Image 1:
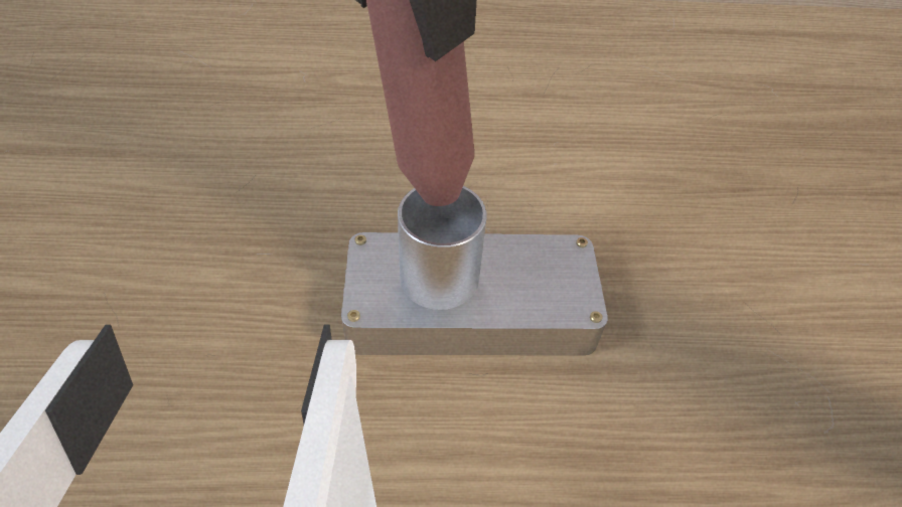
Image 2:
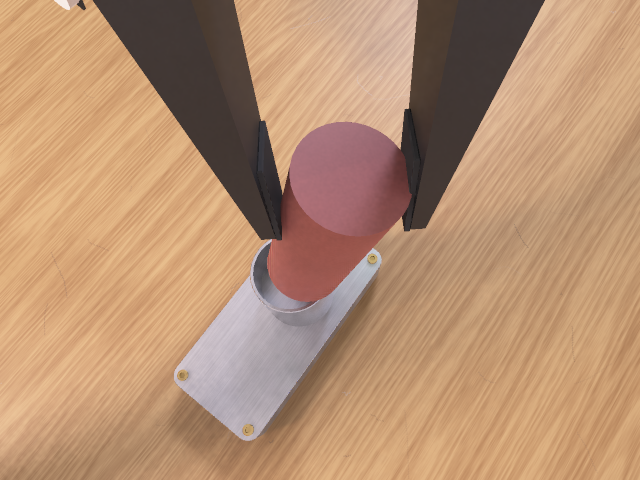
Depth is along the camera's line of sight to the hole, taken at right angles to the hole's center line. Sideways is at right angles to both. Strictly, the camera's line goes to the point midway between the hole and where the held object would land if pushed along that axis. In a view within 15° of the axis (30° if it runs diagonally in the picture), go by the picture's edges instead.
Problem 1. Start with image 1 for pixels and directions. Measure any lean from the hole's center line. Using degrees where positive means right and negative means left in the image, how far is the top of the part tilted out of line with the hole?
-9°
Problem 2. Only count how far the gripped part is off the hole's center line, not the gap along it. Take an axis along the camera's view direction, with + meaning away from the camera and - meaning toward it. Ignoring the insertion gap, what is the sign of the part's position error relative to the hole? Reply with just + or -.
+
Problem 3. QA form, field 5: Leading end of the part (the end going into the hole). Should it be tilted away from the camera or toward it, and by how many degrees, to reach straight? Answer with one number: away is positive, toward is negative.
10°
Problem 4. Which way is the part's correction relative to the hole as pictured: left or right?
Right
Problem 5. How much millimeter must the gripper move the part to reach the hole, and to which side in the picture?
0.7 mm to the right
